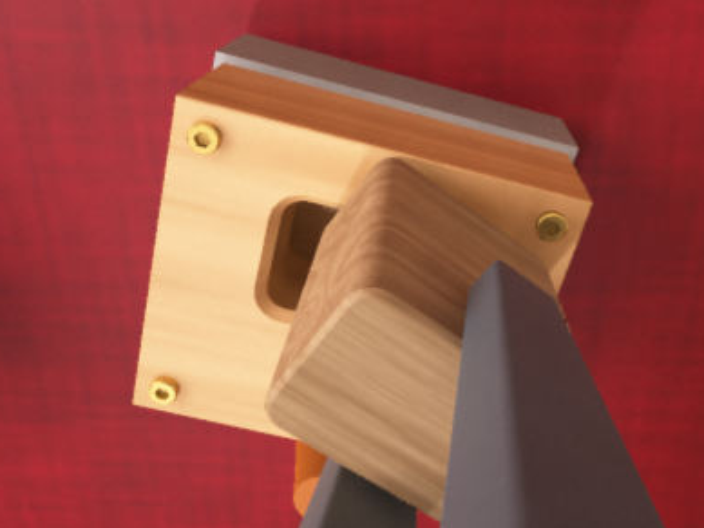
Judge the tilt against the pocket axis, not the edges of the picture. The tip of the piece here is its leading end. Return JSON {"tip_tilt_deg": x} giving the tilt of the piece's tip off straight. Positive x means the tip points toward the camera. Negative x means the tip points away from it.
{"tip_tilt_deg": -2}

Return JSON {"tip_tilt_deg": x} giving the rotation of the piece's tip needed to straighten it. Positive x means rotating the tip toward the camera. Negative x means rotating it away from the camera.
{"tip_tilt_deg": 2}

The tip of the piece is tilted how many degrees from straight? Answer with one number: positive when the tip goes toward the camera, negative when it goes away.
-2°

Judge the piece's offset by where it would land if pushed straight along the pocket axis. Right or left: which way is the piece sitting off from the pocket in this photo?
right

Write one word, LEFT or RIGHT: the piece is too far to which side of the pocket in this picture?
RIGHT

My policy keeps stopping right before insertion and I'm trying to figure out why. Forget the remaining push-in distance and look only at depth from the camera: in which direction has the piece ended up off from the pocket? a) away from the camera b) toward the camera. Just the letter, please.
b

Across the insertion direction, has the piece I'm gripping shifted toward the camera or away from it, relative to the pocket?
It has shifted toward the camera.

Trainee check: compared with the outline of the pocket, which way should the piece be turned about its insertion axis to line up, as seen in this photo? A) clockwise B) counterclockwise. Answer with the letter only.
B
